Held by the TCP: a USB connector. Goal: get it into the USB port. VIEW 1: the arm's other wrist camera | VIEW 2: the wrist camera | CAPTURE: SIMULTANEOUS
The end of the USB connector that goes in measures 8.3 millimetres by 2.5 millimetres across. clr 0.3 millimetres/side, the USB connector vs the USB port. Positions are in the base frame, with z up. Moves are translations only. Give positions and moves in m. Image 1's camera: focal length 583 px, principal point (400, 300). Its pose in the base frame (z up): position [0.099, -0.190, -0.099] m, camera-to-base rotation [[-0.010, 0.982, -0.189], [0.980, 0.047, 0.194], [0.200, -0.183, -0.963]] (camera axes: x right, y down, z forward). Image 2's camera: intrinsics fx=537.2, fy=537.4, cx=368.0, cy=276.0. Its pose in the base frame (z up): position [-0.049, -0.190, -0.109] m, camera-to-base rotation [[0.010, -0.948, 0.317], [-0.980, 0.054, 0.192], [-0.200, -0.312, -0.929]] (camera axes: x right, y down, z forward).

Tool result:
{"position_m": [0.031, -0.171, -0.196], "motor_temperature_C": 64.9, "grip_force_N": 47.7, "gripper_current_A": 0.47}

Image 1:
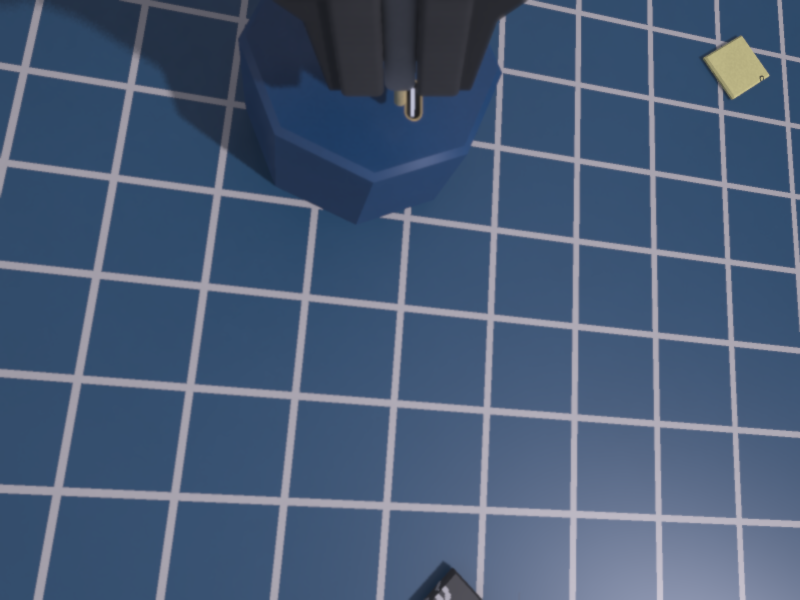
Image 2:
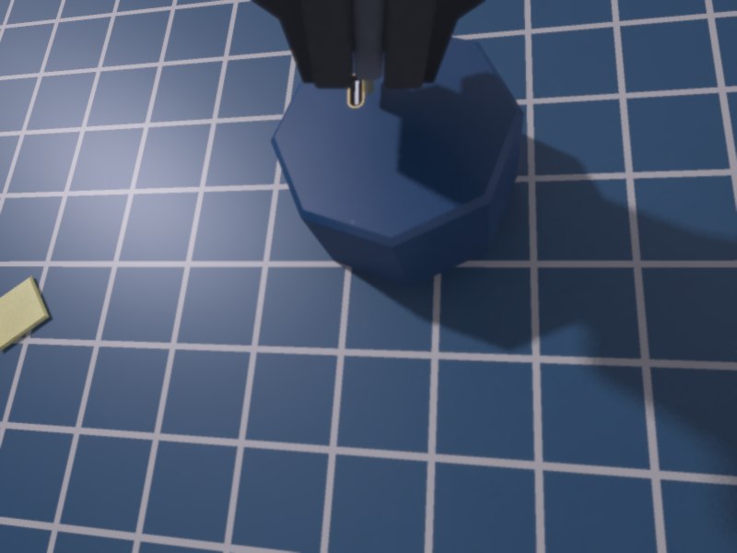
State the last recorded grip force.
47.7 N
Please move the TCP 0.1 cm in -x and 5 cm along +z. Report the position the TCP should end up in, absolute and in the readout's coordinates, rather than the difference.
[0.030, -0.171, -0.146]
